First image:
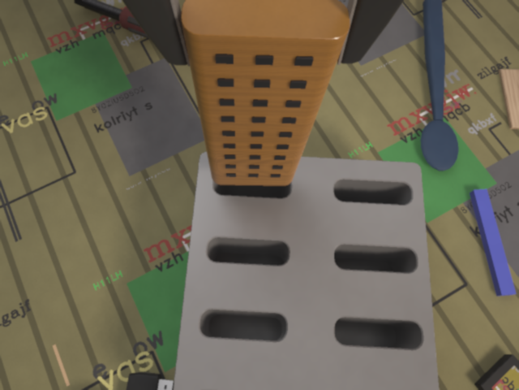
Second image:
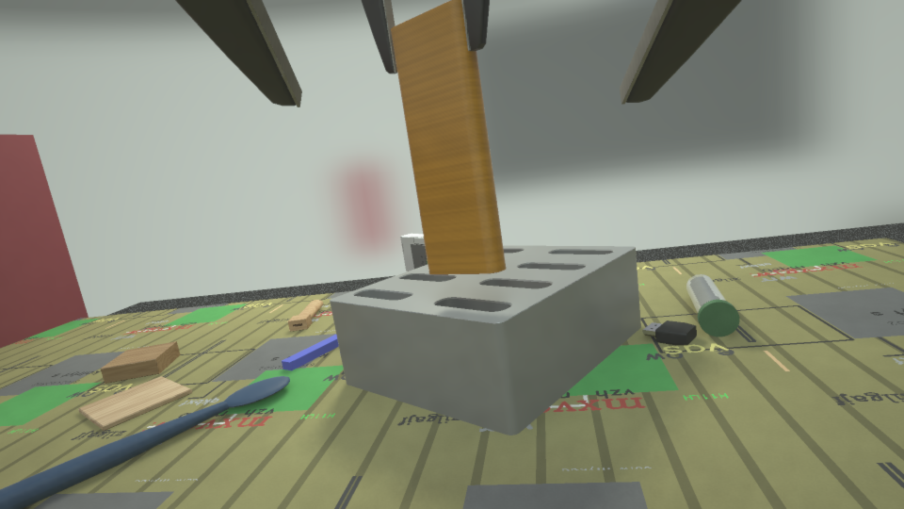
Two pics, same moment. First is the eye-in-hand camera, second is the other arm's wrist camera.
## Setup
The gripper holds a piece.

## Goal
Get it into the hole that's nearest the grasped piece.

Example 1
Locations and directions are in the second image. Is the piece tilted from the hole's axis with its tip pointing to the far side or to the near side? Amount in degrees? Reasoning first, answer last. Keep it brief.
If it were straight, the piece would be seen about 77° from end-on
It's seen about 81° from end-on
Its tail end leans 81 - 77 = 4° to the far side, so its tip points to the near side
Answer: 4° to the near side
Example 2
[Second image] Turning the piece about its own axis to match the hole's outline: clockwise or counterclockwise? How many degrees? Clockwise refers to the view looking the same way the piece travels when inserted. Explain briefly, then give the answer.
Across its tip, its midline runs from (433, 272) to (503, 270)
Matched to the hole, that would run from (434, 271) to (501, 271)
So it's rolled about 3° counterclockwise
Answer: 3° clockwise
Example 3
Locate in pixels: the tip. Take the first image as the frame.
(252, 173)
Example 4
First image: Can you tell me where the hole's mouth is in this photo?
(252, 185)
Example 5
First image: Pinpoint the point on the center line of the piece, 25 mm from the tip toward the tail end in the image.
(253, 156)
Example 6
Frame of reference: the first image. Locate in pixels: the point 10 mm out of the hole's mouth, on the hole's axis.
(252, 178)
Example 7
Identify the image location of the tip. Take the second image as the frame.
(466, 271)
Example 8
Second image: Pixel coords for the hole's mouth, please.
(471, 303)
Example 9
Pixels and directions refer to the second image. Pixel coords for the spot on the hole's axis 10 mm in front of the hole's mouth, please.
(468, 285)
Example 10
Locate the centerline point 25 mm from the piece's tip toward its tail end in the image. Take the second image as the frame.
(459, 222)
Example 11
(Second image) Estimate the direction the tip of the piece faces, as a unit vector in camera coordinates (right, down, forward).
[0.15, 0.98, 0.14]
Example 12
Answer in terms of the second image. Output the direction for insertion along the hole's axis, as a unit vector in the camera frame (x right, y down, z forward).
[0.14, 0.97, 0.20]
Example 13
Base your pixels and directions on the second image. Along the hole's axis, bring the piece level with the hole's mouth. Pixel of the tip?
(470, 303)
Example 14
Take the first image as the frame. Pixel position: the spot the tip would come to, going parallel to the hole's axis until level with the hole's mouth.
(252, 185)
